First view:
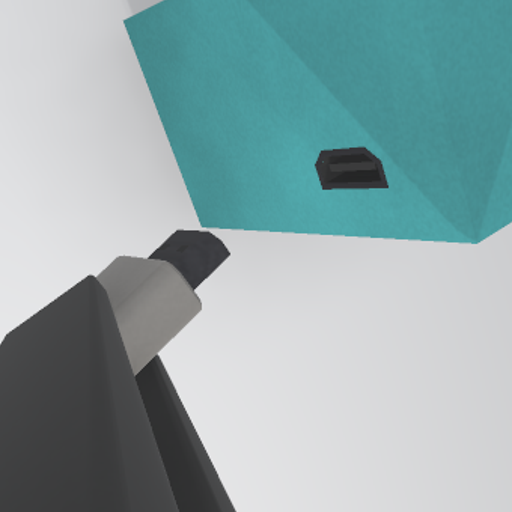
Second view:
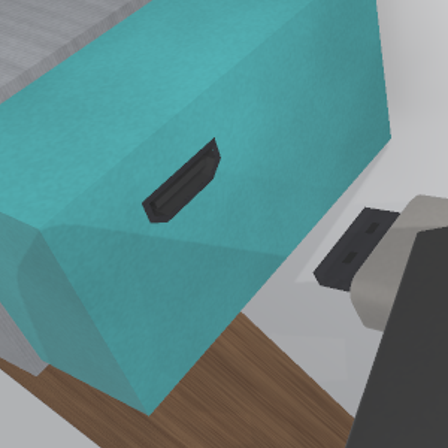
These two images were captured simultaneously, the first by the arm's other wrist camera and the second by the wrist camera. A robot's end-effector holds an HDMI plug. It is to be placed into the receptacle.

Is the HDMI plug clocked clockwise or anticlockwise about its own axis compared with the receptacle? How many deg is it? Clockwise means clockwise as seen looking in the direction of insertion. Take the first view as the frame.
Anticlockwise, 1 degree

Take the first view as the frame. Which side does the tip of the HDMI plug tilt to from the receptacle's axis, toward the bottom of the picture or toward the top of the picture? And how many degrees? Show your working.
Tip at (200,240)
10 mm back along its center line: (155,284)
If it were straight, that would be at (147,269)
The difference has a component of 16.2 px toward the bottom of the picture
At about 6.61 px/mm, that's 16.2 / 6.61 = 2.5 mm
Its back end leans asin(2.5 / 10) = 14° that way, so its tip points toward the top of the picture
Answer: Up, 14 degrees

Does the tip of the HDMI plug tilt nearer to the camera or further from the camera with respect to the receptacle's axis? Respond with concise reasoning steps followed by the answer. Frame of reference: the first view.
If it were straight, the HDMI plug would be seen about 65° from end-on
It's seen about 70° from end-on
Its back end leans 70 - 65 = 5° further from the camera, so its tip points nearer to the camera
Answer: Nearer
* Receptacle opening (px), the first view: (348,168)
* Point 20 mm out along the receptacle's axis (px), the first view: (252,222)
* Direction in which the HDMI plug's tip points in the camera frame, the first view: [0.71, -0.69, 0.16]
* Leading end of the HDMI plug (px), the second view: (343,249)
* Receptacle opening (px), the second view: (185,184)
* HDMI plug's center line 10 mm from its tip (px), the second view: (398,259)
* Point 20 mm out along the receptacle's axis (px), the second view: (289,226)
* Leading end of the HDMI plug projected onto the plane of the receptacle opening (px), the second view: (190,187)
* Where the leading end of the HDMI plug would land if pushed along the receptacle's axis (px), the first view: (343,161)

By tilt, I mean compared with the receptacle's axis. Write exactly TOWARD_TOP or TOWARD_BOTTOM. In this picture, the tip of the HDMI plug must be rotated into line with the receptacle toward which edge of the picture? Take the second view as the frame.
TOWARD_TOP

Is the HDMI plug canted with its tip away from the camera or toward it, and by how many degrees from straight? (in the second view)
Tip away from the camera, 12°

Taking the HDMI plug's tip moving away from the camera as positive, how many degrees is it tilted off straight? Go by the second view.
12°

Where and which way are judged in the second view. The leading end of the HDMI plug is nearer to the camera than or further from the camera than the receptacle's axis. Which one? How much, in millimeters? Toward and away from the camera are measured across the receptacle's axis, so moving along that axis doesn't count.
Further, 1.4 mm

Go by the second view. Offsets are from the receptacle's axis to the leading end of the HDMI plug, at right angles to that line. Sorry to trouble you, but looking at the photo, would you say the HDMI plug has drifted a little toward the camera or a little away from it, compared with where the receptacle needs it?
away
